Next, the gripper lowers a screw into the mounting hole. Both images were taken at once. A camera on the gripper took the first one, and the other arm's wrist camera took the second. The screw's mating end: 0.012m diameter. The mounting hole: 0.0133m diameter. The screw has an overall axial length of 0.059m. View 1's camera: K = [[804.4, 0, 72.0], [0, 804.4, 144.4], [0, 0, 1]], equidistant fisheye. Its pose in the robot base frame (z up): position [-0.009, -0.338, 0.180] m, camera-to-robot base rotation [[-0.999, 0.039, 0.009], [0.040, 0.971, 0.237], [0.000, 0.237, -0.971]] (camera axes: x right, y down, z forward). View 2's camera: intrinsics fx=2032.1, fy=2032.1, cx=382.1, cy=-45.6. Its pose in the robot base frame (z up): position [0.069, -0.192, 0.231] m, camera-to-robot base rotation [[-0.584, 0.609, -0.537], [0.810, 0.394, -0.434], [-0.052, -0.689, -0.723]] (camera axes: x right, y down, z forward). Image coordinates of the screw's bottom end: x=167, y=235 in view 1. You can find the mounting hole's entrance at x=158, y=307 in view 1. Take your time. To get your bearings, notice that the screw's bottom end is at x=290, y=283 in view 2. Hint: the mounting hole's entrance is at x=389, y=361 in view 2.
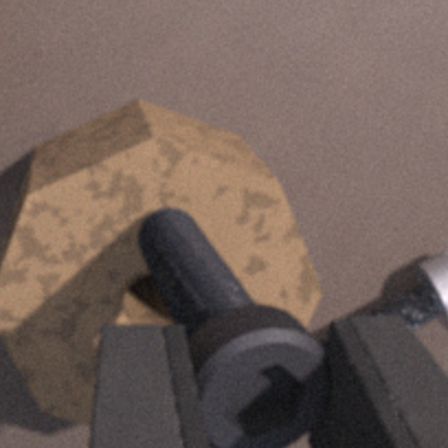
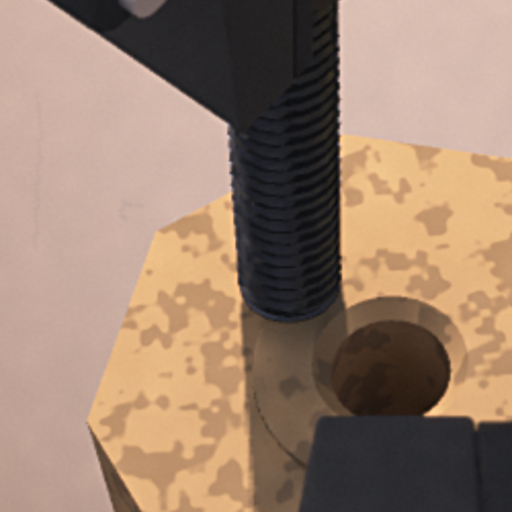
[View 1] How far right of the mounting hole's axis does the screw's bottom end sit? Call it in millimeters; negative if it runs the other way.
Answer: 5.2

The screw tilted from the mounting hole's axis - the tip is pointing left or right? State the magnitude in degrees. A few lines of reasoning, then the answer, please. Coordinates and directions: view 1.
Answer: Tip at x=167, y=235
50 mm back along its center line: x=245, y=367
If it were straight, that would be at x=209, y=369
The difference has a component of 34.9 px right
At about 7.77 px/mm, that's 34.9 / 7.77 = 4.5 mm
Its tail end leans asin(4.5 / 50) = 5° that way, so its tip points left
Answer: left, 5°

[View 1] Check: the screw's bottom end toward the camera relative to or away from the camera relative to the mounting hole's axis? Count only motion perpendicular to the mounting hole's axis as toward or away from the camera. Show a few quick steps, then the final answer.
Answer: View 1: tip at x=167, y=235, mounting hole at x=158, y=307
View 2: tip at x=290, y=283, mounting hole at x=389, y=361
Let g be the gap along the axis, d the offset away from view 1's camera, and s the offset to the right in view 1
s ≈ 5.2 mm
In view 1 it looks -12.6 mm out along the axis: 0.44 g + 0.9 d - 0.03 s = -12.6
In view 2 it looks 9.6 mm out along the axis: 0.54 g - 0.37 d + 0.76 s = 9.6
Solving: g = 0.7 mm, d = -14.2 mm
Answer: toward
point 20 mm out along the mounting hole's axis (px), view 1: x=169, y=357
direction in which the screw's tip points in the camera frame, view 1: [-0.09, -0.24, 0.97]
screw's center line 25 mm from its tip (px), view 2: x=284, y=132
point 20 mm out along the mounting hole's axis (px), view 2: x=380, y=255
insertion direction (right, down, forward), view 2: [0.05, 0.69, 0.72]
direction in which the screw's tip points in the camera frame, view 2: [0.00, 0.74, 0.67]
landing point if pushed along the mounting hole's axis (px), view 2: x=290, y=286
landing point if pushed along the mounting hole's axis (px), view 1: x=166, y=234

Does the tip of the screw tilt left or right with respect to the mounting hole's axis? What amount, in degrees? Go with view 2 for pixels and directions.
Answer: left, 4°

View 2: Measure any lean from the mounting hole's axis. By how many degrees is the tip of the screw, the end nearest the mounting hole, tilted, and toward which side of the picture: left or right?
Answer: 4° to the left
